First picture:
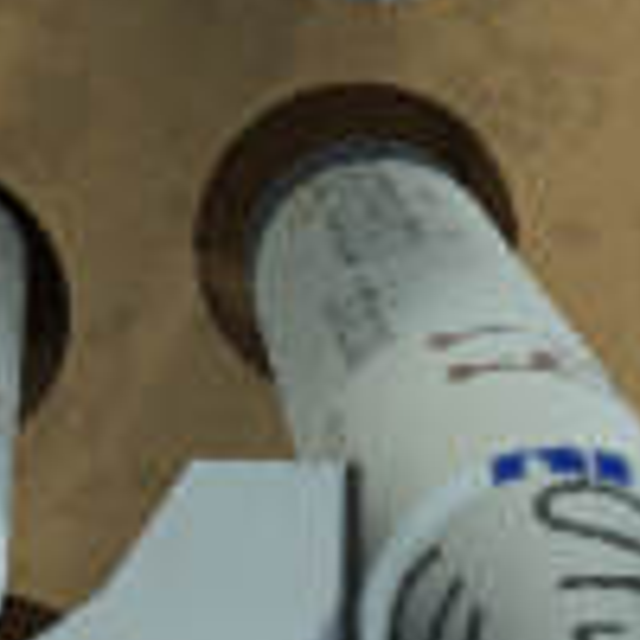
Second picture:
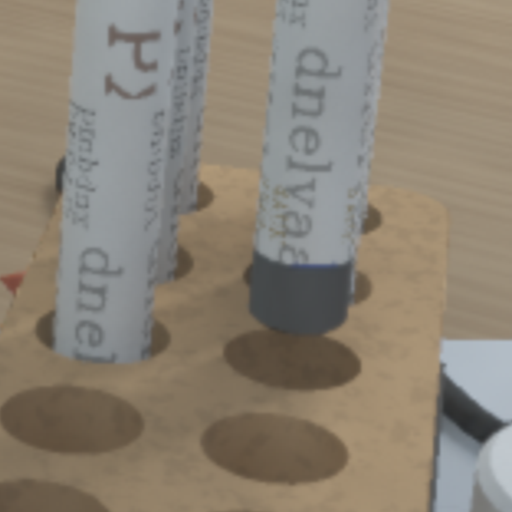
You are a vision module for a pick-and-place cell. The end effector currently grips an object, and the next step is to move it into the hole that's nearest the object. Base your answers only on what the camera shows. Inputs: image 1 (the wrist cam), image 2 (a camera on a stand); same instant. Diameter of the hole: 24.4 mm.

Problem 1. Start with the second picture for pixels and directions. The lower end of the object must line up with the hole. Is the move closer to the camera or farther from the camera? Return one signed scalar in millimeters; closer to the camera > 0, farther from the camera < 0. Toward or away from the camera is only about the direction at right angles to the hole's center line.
0
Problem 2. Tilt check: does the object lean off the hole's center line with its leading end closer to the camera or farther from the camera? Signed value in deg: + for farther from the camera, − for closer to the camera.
0
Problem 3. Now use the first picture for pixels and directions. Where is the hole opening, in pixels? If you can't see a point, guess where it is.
(355, 243)
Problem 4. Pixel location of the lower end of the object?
(364, 254)
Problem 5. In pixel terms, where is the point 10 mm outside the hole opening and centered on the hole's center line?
(366, 264)
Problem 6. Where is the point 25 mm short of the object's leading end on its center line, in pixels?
(393, 312)
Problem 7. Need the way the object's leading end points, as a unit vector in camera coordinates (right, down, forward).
[-0.03, -0.19, 0.98]
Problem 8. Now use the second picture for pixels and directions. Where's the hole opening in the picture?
(292, 358)
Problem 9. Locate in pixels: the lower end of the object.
(297, 316)
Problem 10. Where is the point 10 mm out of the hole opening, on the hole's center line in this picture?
(297, 307)
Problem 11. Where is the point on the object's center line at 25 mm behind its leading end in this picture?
(310, 184)
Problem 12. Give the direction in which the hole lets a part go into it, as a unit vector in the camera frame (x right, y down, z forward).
[-0.05, 0.94, 0.34]
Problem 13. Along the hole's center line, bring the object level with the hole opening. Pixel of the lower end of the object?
(293, 357)
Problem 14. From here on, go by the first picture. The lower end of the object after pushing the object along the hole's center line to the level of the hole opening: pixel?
(356, 237)
